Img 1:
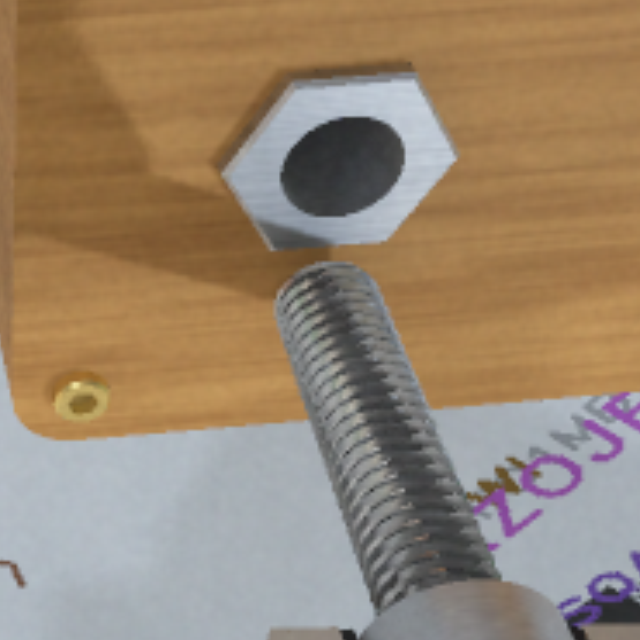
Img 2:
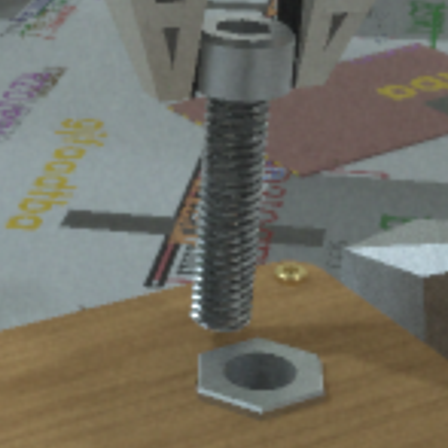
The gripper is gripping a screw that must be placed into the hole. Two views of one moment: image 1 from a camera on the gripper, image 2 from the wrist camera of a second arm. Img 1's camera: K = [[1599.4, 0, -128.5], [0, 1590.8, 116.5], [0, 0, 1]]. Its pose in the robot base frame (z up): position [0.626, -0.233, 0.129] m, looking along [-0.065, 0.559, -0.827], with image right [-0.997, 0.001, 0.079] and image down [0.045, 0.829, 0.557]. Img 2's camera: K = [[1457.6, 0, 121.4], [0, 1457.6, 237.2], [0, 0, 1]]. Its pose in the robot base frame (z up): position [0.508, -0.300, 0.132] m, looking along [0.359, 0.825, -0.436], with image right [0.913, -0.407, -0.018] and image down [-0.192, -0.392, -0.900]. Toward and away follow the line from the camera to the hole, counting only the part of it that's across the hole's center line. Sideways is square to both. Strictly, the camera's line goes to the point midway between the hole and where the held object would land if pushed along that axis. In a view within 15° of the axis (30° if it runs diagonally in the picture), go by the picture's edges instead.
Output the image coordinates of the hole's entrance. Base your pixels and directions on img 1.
(342, 167)
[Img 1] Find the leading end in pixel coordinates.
(324, 299)
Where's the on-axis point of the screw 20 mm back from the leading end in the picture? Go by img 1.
(401, 499)
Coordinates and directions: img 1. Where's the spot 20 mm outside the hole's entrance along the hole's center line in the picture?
(446, 355)
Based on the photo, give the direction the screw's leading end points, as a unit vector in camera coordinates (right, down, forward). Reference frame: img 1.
[-0.01, -0.56, 0.83]
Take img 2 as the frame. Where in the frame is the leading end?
(220, 319)
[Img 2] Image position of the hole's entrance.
(259, 371)
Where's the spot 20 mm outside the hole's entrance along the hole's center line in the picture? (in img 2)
(263, 224)
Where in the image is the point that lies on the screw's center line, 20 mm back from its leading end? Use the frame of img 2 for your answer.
(231, 174)
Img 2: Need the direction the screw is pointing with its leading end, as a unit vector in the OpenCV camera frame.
[-0.04, 0.91, 0.41]
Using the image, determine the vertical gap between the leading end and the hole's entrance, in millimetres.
1.9
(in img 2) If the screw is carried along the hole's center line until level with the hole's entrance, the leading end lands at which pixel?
(220, 331)
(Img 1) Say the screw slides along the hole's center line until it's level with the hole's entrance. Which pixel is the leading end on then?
(316, 283)
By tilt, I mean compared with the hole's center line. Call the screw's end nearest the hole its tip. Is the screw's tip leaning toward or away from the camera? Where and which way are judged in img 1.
It's leaning away from the camera.
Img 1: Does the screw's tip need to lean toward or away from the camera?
It needs to lean toward the camera.
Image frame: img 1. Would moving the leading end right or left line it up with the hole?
Right
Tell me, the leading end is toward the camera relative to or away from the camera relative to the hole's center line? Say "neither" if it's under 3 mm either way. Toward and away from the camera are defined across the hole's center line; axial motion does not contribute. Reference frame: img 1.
Away
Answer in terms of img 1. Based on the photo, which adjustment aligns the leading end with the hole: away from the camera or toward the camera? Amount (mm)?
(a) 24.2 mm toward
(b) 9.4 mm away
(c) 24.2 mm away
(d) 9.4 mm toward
d
